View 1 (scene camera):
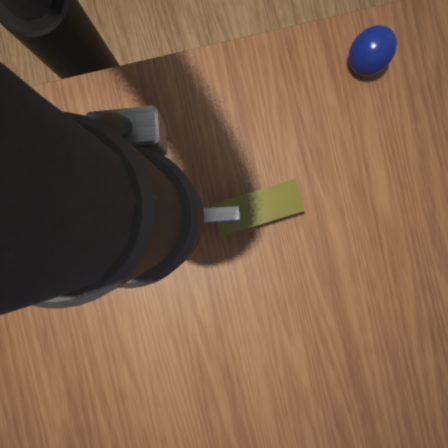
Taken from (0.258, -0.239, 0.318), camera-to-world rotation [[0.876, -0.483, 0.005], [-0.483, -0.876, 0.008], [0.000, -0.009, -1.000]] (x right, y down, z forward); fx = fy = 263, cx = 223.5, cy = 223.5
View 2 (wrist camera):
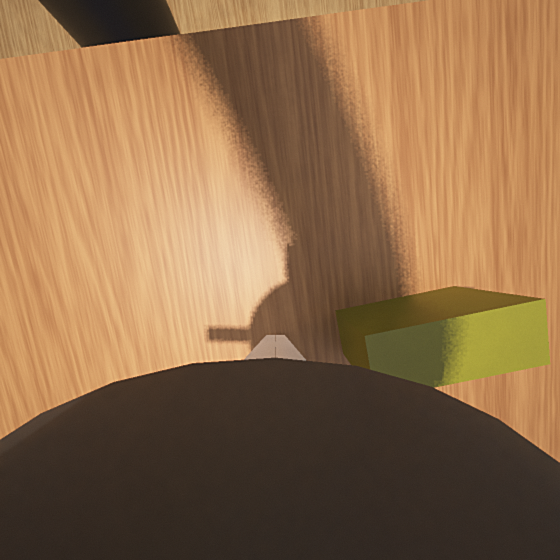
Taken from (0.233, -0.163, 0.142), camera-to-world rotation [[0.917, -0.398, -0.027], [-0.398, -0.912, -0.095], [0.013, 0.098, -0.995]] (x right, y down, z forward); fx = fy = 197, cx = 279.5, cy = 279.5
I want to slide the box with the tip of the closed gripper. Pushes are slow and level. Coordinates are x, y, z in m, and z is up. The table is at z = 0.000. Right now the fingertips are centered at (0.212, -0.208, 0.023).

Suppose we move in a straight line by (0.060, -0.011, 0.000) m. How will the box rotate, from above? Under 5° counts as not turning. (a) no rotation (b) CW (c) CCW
b

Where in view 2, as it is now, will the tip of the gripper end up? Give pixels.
(371, 318)

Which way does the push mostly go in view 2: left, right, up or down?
right

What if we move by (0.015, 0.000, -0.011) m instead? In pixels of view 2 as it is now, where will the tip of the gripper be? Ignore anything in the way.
(296, 324)
